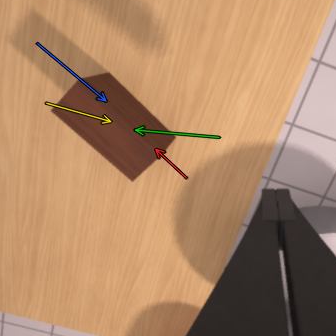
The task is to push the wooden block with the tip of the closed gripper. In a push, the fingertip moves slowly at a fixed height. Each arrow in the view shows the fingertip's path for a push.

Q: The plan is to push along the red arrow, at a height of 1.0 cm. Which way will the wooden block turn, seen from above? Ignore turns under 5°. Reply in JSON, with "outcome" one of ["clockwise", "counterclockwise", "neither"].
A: {"outcome": "neither"}
